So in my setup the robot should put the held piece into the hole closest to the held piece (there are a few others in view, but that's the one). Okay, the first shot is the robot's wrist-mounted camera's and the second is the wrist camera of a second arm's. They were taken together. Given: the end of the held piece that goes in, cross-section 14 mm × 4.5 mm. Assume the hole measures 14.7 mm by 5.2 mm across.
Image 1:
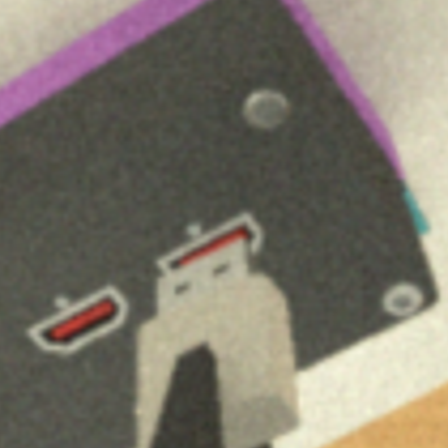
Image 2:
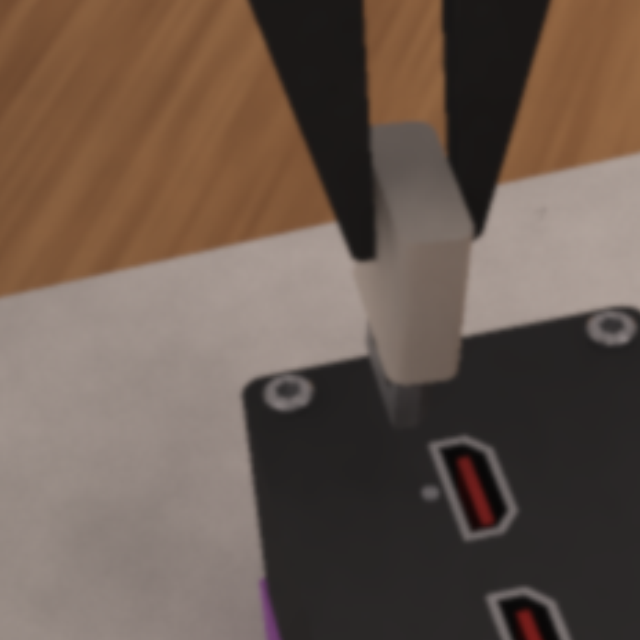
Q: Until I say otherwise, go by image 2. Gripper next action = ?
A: Tilt the held piece's tail end 6 deg left, pivoting on its tip. Shift the held piece 8 mm right and 2 mm toward the camera. Then slide it straight in.

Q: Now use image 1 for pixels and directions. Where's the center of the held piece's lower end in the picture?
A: [208, 267]

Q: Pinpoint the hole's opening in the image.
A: [213, 253]

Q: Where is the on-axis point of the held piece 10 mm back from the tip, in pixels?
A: [211, 320]

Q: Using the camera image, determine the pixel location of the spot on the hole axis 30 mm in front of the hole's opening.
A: [220, 393]

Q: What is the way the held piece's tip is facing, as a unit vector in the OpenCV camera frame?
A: [-0.01, -0.55, 0.83]

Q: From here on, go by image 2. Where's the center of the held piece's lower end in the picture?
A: [398, 385]

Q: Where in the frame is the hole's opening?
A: [475, 485]

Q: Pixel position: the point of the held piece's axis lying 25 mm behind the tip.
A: [414, 207]

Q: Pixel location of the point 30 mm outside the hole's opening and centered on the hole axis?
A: [472, 284]

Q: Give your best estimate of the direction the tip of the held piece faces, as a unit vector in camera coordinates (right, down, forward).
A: [-0.05, 0.65, 0.76]

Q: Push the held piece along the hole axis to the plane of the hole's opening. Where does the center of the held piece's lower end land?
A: [403, 477]

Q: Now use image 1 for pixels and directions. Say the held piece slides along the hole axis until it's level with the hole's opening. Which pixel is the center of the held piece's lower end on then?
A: [206, 208]
